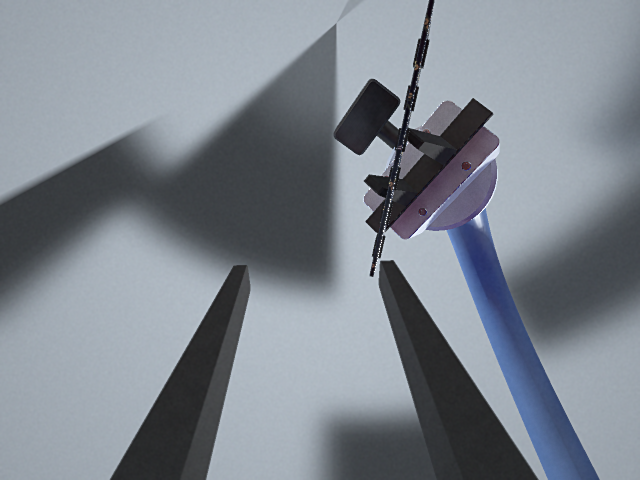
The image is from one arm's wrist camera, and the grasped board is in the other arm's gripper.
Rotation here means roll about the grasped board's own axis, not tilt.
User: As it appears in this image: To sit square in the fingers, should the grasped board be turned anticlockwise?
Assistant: No
